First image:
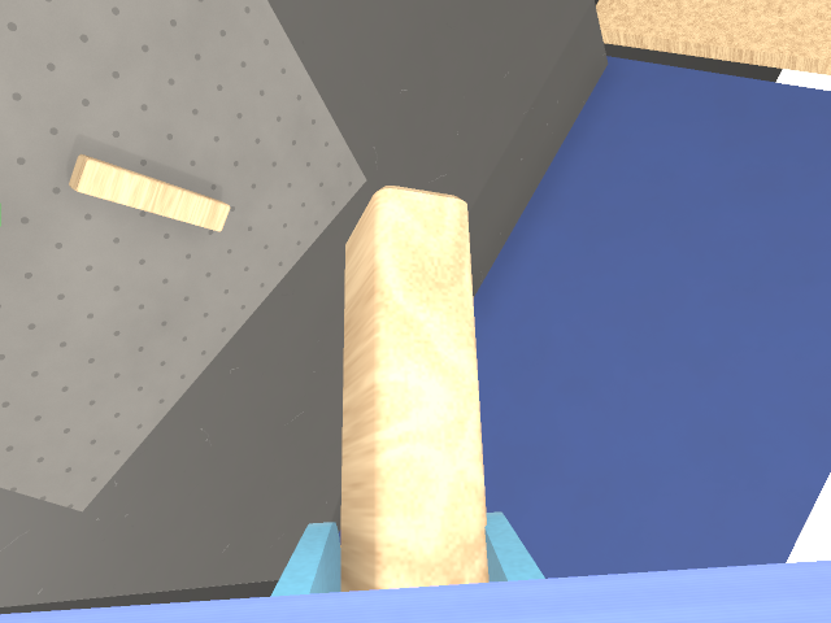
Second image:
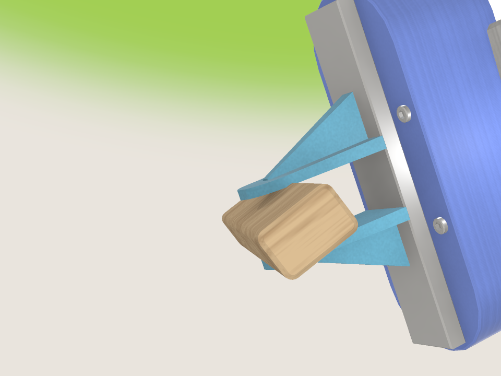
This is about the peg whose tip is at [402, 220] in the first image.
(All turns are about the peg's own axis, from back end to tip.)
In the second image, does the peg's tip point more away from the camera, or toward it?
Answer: Toward

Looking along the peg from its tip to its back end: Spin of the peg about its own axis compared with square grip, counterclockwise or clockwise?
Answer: Counterclockwise

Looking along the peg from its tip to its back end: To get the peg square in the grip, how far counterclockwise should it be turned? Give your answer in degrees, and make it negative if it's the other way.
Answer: -18.6
